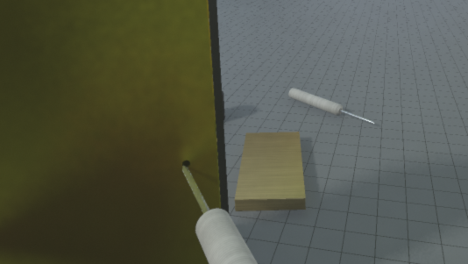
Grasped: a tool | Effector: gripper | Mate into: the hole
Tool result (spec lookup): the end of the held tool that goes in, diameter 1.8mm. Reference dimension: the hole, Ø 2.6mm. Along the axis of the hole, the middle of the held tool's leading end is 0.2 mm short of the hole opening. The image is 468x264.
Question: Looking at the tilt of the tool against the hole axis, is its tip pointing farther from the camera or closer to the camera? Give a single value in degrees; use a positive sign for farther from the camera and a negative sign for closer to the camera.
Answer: 4
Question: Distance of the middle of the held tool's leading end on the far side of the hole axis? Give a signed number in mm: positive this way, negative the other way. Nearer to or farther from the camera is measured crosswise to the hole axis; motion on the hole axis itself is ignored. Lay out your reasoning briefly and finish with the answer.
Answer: Tip at [183, 165], hole at [186, 164]
Gap along the axis ≈ 0.2 mm
Pushed straight in, it lands at [183, 165]
Its miss has a component of 1.5 px farther from the camera
Scale that way ≈ 2.88 px/mm
Offset = 1.5 / 2.88 = 0.5 mm
Answer: 0.5
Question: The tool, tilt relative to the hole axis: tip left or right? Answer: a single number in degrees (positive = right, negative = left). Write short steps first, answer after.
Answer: Tip at [183, 165]
30 mm back along its center line: [209, 216]
If it were straight, that would be at [176, 226]
The difference has a component of 31.6 px right
At about 4.01 px/mm, that's 31.6 / 4.01 = 7.9 mm
Its back end leans asin(7.9 / 30) = 15° that way, so its tip points left
Answer: -15
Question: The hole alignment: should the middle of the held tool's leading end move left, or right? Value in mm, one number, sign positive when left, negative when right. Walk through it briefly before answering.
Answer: Tip at [183, 165], hole at [186, 164]
Gap along the axis ≈ 0.2 mm
Pushed straight in, it lands at [183, 165]
Its miss has a component of 2.7 px left
Scale that way ≈ 3.21 px/mm
Offset = 2.7 / 3.21 = 0.8 mm
Answer: -0.8
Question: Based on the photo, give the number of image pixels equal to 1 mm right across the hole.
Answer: 3.2
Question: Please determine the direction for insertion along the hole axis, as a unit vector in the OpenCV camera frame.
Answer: [-0.17, -0.22, 0.96]
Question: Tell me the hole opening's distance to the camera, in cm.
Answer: 14.8 cm
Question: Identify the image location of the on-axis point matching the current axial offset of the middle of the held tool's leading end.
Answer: [186, 164]
